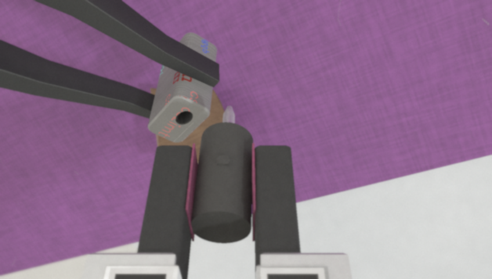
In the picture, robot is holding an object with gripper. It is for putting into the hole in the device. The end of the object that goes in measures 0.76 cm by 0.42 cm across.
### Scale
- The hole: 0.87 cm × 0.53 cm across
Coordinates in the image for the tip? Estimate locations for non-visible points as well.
(229, 109)
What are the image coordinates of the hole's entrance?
(184, 117)
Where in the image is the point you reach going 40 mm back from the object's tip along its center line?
(222, 207)
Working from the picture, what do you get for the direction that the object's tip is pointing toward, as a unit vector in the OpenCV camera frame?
[0.03, -0.77, 0.63]
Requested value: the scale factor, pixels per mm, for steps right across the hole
2.4
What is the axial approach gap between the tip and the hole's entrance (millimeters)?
12.3 mm
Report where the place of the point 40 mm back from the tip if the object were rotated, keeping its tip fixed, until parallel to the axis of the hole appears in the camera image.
(222, 207)
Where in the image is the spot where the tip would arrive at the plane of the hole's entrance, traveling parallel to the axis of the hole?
(231, 85)
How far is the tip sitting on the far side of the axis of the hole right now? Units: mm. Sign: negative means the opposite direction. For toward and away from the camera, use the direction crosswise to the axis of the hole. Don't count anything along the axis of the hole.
-21.6
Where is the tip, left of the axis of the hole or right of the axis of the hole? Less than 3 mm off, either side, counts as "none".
right
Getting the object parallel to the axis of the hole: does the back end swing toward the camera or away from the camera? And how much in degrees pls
0°
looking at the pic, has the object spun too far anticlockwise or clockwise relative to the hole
anticlockwise
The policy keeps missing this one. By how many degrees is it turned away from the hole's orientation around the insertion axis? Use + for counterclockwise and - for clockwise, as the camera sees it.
37°
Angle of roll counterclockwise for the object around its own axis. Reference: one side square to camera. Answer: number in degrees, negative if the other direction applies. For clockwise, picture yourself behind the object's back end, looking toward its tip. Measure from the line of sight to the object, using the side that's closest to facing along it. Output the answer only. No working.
5
